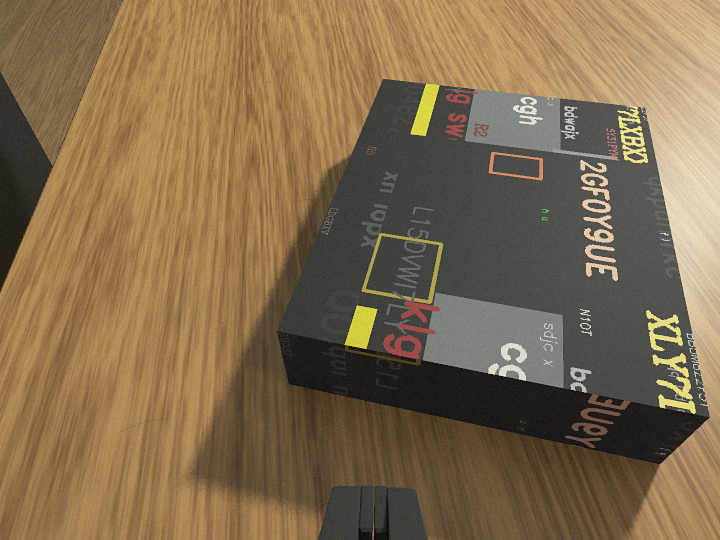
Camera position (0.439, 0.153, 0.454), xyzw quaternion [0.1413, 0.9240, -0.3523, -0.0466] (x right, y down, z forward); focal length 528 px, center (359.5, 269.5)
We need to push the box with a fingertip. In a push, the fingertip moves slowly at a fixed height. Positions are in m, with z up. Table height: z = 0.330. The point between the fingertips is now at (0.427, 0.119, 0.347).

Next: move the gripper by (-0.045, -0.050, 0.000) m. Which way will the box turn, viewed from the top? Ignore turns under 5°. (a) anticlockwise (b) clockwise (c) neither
c

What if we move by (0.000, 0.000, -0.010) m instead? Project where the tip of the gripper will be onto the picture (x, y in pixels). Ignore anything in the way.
(373, 511)

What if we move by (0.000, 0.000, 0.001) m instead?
(373, 494)

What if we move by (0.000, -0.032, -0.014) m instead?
(334, 391)
